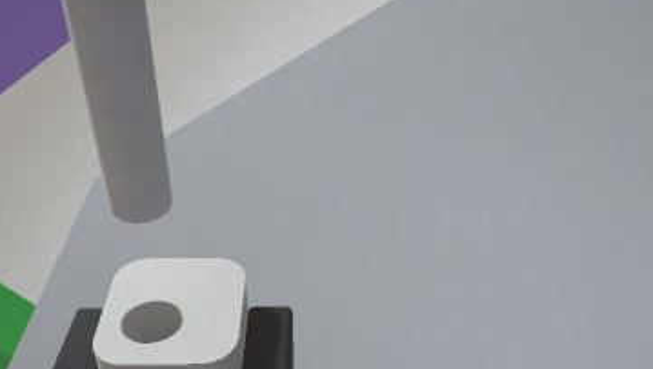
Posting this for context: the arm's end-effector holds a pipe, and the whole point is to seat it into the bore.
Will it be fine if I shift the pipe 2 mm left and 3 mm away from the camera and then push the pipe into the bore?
No. That move goes the wrong way. Swing the pipe's rear end 8° away from the camera, pivoting on its tip. Move the pipe 2 mm left and 3 mm toward the camera. Then guide it straight in.
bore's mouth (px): (152, 321)
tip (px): (140, 201)
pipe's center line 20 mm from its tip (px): (123, 107)
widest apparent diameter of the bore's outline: 63 px
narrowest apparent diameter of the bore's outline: 41 px
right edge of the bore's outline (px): (182, 315)
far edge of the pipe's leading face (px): (136, 182)
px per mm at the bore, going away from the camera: 3.4
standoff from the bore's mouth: 26 mm
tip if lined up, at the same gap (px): (129, 213)
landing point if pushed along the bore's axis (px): (161, 308)
